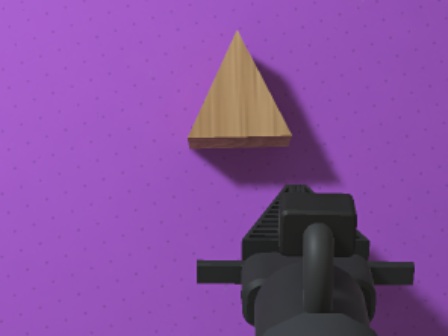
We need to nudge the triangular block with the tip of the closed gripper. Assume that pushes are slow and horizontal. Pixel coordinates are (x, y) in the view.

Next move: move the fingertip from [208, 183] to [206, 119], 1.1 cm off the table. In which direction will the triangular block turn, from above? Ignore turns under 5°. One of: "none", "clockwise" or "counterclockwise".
clockwise

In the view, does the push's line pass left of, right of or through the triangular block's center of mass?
Left of it

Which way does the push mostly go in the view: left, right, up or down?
up
